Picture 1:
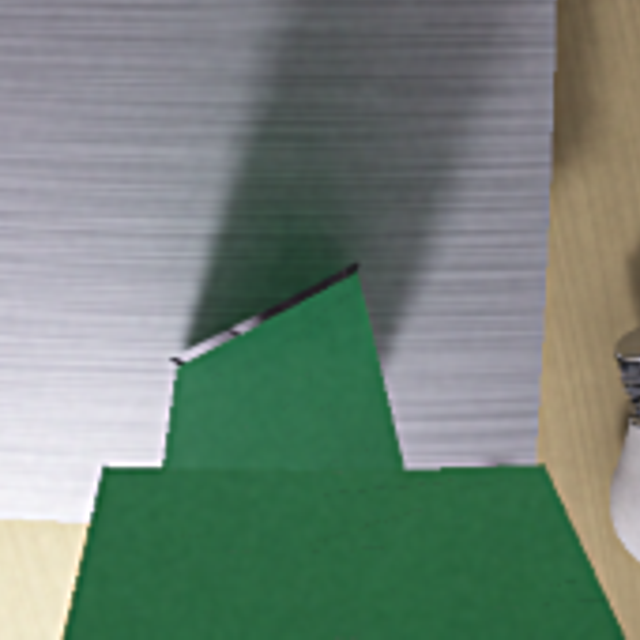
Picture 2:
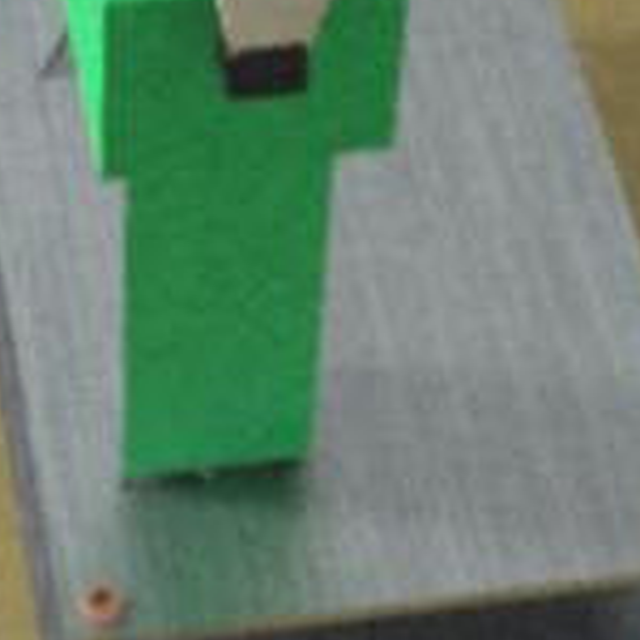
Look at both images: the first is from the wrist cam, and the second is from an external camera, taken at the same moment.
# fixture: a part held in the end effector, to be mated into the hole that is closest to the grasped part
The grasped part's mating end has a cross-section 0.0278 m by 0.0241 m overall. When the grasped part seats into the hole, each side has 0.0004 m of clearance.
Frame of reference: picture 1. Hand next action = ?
It's lined up and straight, so push it straight in.
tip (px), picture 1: [295, 368]
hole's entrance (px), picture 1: [293, 361]
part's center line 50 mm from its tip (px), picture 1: [308, 529]
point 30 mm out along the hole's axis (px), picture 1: [300, 446]
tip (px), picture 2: [207, 423]
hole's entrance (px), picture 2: [208, 432]
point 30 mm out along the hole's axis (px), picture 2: [213, 300]
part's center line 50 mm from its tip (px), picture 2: [216, 194]
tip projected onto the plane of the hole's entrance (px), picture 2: [207, 433]
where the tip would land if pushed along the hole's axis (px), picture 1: [294, 362]
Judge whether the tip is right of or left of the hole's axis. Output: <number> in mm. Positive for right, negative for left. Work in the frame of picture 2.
-0.1
